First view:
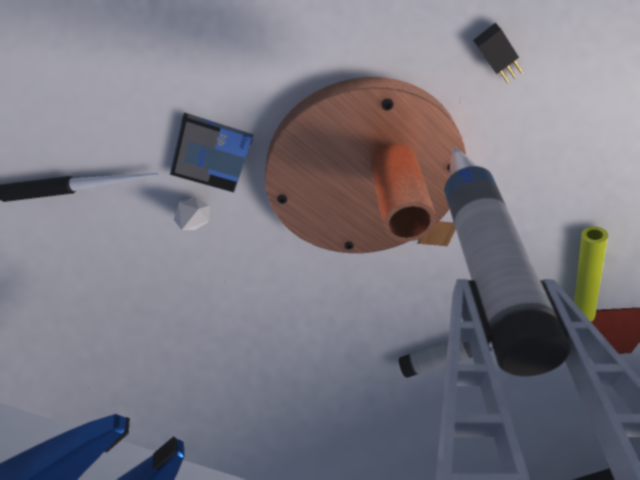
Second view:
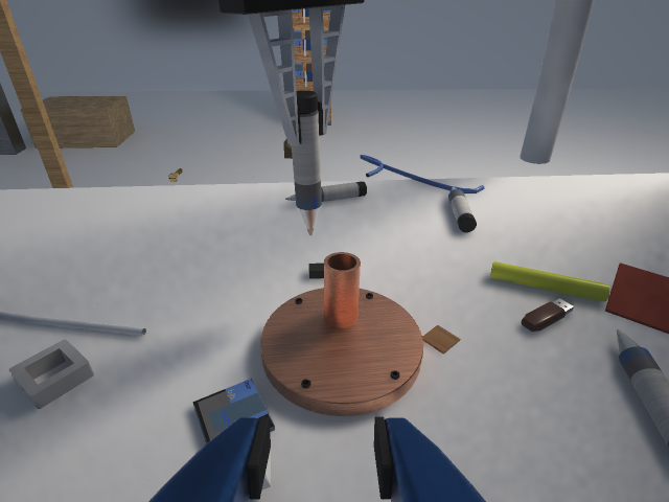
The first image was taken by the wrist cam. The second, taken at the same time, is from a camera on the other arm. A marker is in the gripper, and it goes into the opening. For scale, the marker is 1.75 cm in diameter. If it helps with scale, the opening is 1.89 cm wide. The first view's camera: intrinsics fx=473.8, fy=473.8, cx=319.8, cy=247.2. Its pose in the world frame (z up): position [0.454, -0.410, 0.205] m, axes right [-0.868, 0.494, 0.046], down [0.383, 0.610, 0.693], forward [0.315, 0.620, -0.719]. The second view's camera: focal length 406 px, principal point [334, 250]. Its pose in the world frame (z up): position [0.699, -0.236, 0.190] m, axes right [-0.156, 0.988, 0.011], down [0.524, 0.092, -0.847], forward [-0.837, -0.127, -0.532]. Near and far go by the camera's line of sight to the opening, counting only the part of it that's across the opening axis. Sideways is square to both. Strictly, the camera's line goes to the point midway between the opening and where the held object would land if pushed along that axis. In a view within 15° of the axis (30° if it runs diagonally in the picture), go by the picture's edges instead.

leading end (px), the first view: [454, 148]
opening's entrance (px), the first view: [409, 222]
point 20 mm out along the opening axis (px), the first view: [418, 253]
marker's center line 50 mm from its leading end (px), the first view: [486, 233]
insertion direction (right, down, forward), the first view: [-0.05, -0.69, 0.72]
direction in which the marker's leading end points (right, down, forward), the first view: [0.00, -0.69, 0.72]
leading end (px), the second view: [310, 235]
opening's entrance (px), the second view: [342, 261]
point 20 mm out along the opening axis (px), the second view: [342, 235]
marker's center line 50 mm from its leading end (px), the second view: [306, 169]
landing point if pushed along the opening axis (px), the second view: [310, 235]
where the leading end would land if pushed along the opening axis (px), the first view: [454, 148]
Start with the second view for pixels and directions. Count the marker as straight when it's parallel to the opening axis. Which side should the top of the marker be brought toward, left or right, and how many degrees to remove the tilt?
Right, 2°
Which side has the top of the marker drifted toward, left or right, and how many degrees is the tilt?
Left, 2°
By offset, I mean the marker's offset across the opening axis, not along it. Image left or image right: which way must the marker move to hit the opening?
Image right
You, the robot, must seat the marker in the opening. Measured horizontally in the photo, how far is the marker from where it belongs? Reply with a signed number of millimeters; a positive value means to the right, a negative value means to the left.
-21 mm
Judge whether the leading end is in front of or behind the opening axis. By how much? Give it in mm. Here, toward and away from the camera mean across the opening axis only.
behind, 34 mm
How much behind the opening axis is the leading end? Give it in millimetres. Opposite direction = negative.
34
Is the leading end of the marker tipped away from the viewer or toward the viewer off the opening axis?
away
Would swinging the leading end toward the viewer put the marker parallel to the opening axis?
yes
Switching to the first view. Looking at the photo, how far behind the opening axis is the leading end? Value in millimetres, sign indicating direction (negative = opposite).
-30
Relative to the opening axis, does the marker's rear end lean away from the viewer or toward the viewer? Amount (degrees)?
toward, 1 deg
